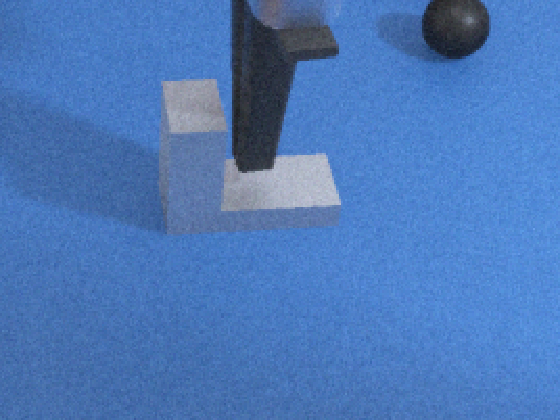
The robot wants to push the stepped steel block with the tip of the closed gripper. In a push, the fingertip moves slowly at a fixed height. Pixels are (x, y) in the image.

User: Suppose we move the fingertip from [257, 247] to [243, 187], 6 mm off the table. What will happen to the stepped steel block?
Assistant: It slides, and turns counterclockwise by about 45° (seen from above).
